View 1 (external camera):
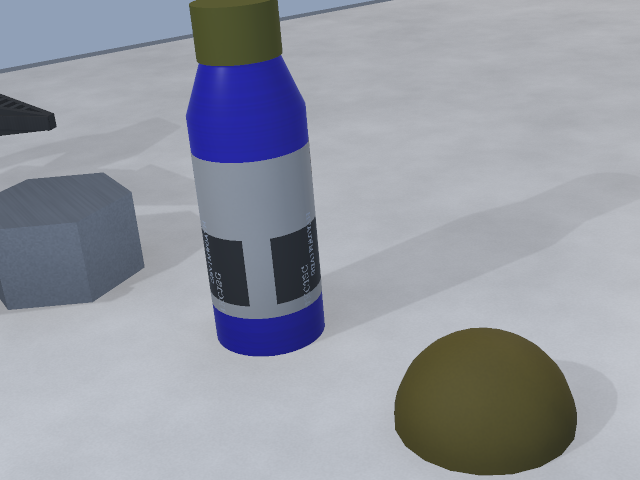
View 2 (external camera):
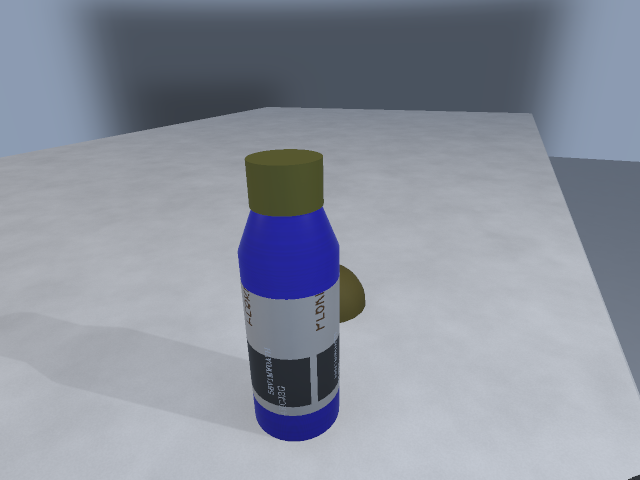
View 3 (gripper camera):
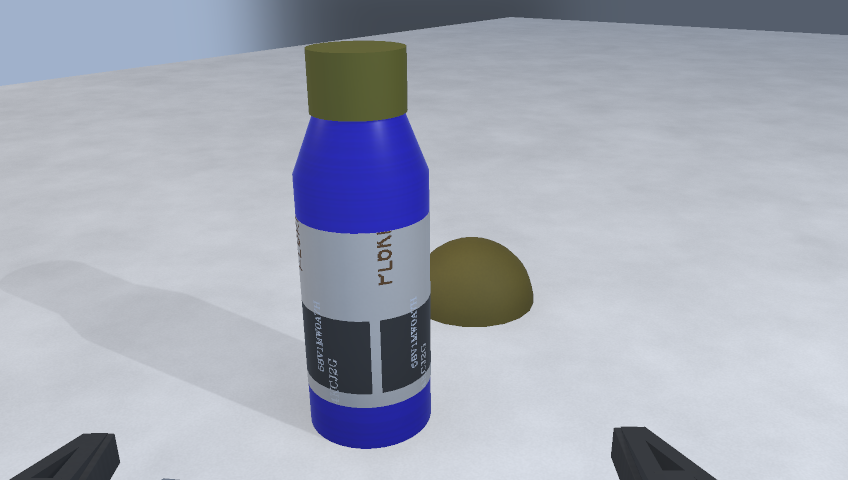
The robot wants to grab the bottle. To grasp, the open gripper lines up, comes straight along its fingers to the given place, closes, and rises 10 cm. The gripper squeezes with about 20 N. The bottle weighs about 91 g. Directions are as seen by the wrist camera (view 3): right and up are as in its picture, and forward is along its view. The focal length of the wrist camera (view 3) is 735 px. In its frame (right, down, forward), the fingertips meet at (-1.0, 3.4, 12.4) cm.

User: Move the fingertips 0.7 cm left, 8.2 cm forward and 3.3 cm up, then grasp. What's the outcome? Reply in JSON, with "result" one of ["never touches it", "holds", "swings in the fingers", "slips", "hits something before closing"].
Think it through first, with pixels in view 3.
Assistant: Open fingertips: (215, 248) and (511, 244)
Their height above the table: 6.6 cm
Way in: clear.
The fingers overlap it by 0.3 cm from their tips.
They meet a corner or a slope.
That's too steep for friction to hold.
Answer: {"result": "slips"}

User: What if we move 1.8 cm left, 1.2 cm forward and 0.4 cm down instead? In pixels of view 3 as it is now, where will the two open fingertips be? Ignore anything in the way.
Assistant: (49, 449) and (499, 444)

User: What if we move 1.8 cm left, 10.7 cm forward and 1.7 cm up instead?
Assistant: (202, 295) and (467, 292)

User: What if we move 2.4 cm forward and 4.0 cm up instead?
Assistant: (167, 212) and (581, 207)

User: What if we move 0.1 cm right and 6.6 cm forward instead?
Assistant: (226, 375) and (548, 371)

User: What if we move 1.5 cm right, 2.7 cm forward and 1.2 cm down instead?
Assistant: (247, 468) and (652, 463)
